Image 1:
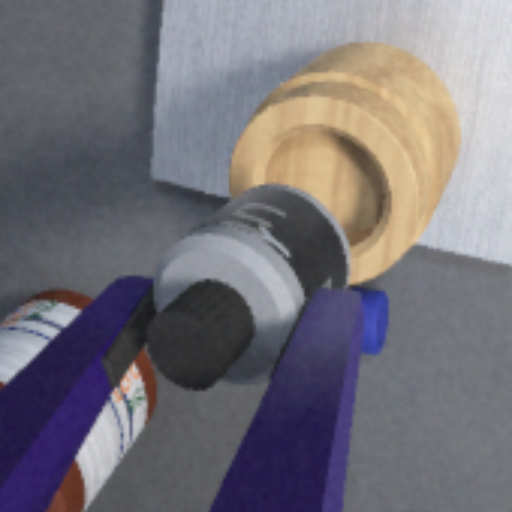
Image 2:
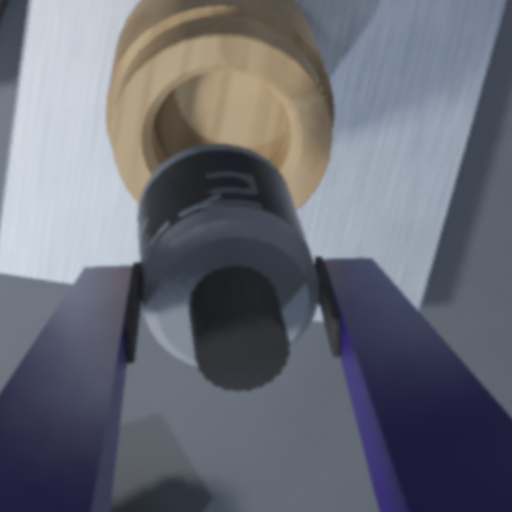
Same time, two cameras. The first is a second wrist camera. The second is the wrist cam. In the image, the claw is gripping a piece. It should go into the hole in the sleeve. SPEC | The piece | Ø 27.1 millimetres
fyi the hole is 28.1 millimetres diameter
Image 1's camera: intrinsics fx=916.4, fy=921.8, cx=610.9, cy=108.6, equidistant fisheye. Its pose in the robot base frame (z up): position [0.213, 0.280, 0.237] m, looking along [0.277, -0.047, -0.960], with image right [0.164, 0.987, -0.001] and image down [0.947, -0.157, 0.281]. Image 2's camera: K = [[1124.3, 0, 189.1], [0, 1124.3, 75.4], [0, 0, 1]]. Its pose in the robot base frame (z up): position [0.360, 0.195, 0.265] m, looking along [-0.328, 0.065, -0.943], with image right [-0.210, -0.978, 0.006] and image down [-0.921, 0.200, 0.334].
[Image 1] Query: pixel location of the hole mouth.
(320, 195)

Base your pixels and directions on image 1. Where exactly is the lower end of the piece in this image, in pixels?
(288, 249)

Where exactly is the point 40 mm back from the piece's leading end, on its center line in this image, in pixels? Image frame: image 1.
(188, 346)

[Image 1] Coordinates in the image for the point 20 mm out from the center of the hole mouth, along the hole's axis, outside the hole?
(291, 232)

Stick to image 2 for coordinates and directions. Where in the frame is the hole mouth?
(221, 140)

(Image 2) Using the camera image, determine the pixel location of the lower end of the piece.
(213, 208)

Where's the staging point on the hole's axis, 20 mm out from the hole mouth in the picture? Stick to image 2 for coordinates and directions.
(225, 183)

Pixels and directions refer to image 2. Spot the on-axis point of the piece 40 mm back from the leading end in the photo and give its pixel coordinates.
(241, 344)

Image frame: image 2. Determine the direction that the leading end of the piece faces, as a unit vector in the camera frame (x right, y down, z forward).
[-0.08, -0.38, 0.92]

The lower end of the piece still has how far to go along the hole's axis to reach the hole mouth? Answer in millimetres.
28.8 mm

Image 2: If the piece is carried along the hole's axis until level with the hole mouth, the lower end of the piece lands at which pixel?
(210, 143)

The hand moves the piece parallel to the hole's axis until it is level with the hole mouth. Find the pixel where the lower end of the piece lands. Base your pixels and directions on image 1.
(330, 193)

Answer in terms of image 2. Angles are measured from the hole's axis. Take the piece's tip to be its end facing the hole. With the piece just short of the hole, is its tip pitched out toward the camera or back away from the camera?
Out toward the camera

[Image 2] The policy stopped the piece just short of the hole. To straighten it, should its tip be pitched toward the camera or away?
Its tip should be pitched away from the camera.

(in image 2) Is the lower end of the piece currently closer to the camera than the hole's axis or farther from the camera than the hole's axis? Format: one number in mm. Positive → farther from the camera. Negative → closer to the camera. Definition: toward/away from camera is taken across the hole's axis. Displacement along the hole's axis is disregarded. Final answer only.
0.5

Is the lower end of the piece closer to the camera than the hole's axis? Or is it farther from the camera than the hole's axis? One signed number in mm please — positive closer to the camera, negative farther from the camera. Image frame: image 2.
-0.5

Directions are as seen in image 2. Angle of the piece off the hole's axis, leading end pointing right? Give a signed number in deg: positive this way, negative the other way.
-3.9

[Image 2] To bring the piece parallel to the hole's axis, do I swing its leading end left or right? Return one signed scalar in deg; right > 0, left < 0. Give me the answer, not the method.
3.9

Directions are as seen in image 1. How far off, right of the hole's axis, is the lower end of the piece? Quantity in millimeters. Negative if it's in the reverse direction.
2.4

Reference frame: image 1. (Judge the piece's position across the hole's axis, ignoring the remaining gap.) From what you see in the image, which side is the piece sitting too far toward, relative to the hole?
The right
